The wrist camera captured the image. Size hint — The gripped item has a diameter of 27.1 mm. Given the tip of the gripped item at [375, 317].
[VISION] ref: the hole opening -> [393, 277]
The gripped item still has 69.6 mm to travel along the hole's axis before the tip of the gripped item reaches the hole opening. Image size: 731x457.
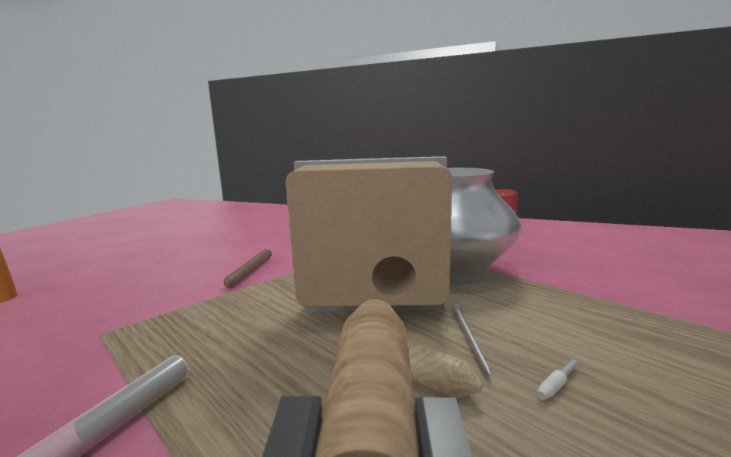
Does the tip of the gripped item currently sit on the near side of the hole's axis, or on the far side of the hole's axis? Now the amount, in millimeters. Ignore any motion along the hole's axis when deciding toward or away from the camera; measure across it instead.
Near side, 8 mm
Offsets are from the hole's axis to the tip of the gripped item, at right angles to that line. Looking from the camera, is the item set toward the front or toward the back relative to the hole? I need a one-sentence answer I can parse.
It is set toward the front.
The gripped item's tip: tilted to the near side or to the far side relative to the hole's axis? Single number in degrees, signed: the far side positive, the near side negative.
-1
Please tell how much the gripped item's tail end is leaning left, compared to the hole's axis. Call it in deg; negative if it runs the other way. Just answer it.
0
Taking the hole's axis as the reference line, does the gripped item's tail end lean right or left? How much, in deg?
0°
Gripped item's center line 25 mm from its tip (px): [373, 349]
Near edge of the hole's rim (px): [393, 256]
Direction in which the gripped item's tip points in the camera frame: [0.05, -0.27, 0.96]
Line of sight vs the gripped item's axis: 29°
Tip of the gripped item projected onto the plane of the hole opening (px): [377, 264]
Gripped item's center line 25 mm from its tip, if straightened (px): [373, 347]
